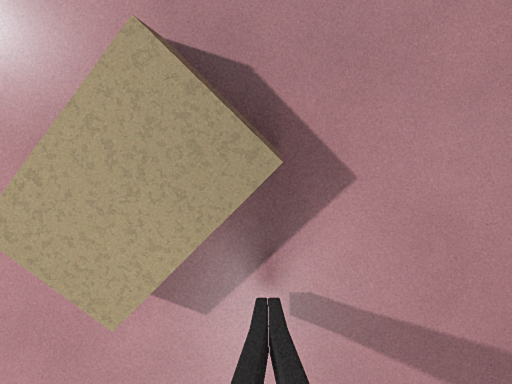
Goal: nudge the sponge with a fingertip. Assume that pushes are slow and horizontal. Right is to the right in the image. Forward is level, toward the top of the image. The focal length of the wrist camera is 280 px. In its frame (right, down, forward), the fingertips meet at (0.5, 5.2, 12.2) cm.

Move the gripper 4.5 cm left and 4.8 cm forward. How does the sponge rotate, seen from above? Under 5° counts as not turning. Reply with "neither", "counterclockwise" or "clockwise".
neither

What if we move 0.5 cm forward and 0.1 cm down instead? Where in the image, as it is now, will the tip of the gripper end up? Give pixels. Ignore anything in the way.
(268, 298)

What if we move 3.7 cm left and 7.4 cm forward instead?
(169, 137)
